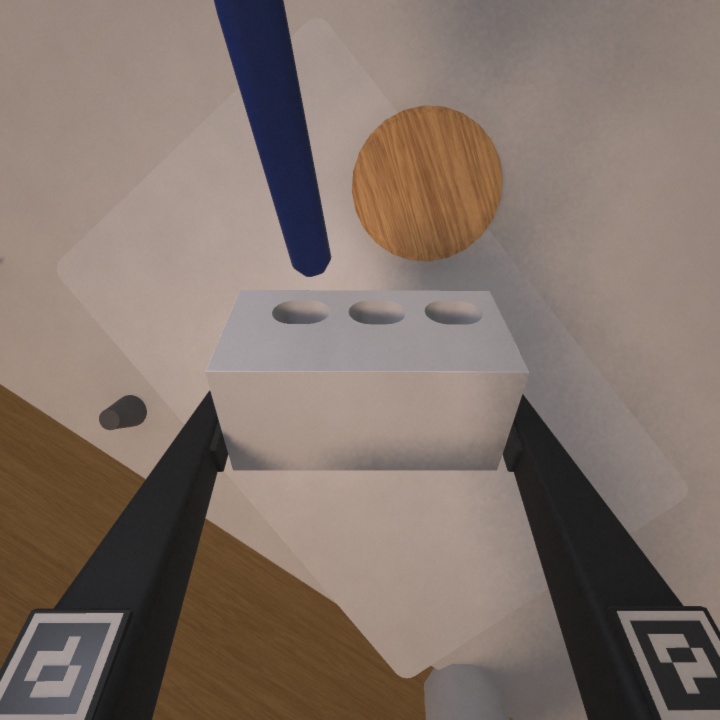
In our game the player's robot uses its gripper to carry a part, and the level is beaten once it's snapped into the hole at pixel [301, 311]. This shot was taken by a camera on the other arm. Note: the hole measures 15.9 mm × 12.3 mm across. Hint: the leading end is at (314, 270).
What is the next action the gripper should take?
Swing the part's tail end 7.5 deg right and 18.1 deg to the far side, pivoting on its leading end. Turn it 16.8 deg clockwise, as seen from its tail end. Move the part 0.0045 m left and 0.0094 m to the near side. Then guide it straight in.

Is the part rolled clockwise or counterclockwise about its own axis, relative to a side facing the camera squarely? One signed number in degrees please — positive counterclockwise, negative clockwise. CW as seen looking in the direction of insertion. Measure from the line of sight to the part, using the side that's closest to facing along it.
4.8

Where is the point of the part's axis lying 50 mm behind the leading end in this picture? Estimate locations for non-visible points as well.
(267, 78)

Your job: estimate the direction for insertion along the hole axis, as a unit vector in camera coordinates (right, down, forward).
[-0.01, 0.78, 0.62]

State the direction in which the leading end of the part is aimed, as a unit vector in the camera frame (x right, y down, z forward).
[0.08, 0.54, 0.84]

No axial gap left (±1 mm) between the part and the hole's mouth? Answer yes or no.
No

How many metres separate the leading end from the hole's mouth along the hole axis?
0.0076 m

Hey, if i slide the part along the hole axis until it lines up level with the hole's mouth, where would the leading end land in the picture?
(315, 293)
